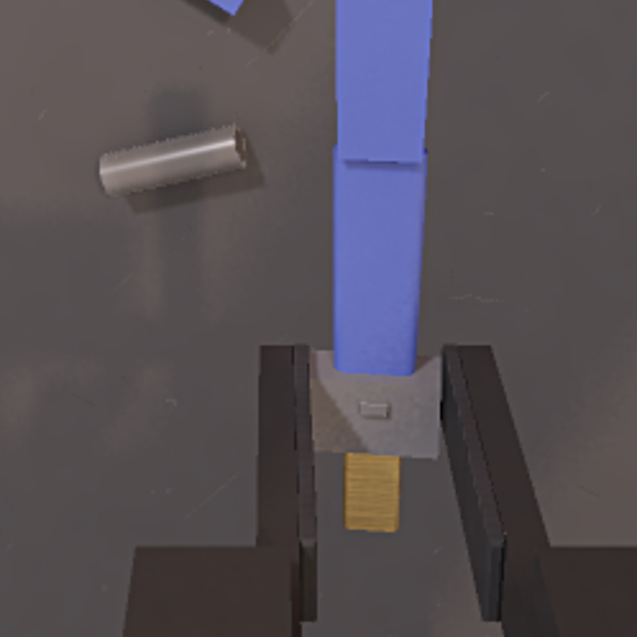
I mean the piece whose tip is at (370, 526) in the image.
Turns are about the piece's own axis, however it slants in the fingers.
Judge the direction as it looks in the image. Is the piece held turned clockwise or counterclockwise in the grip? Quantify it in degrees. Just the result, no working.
6.4° clockwise
